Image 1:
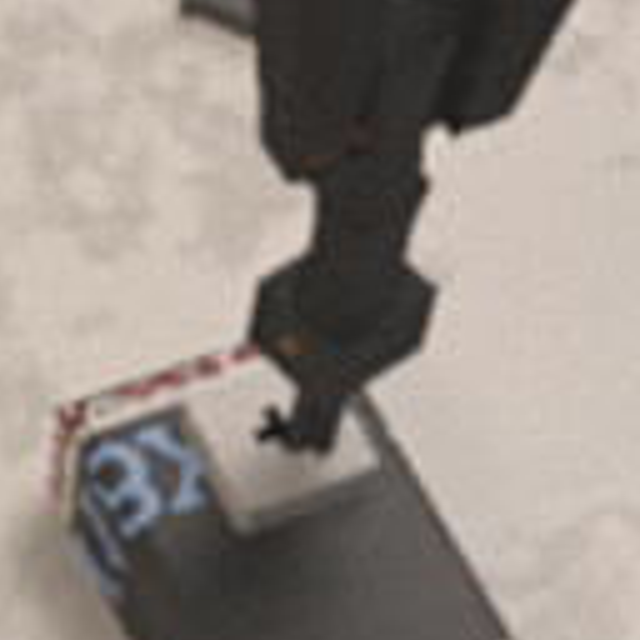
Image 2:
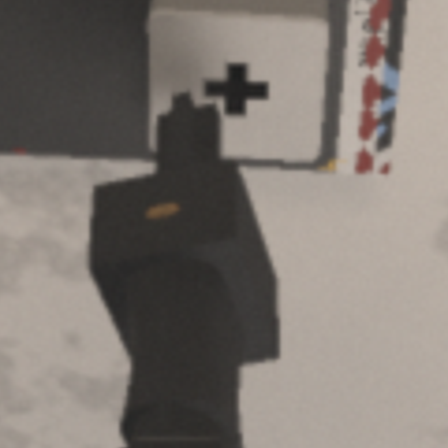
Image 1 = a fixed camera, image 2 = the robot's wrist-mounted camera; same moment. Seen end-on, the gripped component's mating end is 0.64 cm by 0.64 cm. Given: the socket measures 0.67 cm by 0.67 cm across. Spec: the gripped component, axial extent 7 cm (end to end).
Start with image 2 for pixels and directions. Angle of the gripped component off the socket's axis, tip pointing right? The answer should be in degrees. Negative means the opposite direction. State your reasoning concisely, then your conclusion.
Tip at [189, 115]
30 mm back along its center line: [186, 330]
If it were straight, that would be at [162, 311]
The difference has a component of 25.6 px right
At about 11.4 px/mm, that's 25.6 / 11.4 = 2.2 mm
Its rear end leans asin(2.2 / 30) = 4° that way, so its tip points left
Answer: -4
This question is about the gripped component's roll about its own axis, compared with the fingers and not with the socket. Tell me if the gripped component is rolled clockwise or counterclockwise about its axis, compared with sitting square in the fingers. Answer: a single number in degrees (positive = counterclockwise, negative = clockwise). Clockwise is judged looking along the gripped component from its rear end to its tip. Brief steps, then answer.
Across its tip, its midline runs from [158, 121] to [219, 108]
Square in the fingers, that would run from [157, 115] to [220, 115]
So it's rolled about 15° counterclockwise
Answer: +15
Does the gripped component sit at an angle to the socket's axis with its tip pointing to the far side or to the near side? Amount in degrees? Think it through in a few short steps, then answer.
If it were straight, the gripped component would be seen about 35° from end-on
It's seen about 40° from end-on
Its rear end leans 40 - 35 = 5° to the far side, so its tip points to the near side
Answer: 5° to the near side
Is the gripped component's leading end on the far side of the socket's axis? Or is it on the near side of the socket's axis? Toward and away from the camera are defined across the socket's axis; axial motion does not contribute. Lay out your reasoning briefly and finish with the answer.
Image 2: tip at [189, 115], socket at [236, 89]
Image 1: tip at [310, 440], socket at [280, 428]
Let g be the gap along the axis, d the offset away from image 2's camera, and s the offset to the right in image 2
s ≈ -4.5 mm
In image 2 it looks 3.0 mm out along the axis: 0.56 g + 0.83 d + 0.02 s = 3.0
In image 1 it looks 3.7 mm across the axis (right is positive): 0.85 d - 0.53 s = 3.7
Solving: g = 3.2 mm, d = 1.5 mm
Answer: far side
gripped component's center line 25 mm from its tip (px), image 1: [344, 301]
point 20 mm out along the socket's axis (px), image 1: [300, 332]
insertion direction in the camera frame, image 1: [-0.08, 0.49, 0.87]
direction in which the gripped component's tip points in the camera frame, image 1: [-0.12, 0.57, 0.81]
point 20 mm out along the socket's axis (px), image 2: [224, 209]
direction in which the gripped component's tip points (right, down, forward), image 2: [0.00, -0.73, 0.69]
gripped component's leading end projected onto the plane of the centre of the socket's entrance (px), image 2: [191, 97]
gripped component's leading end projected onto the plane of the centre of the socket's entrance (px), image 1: [306, 455]
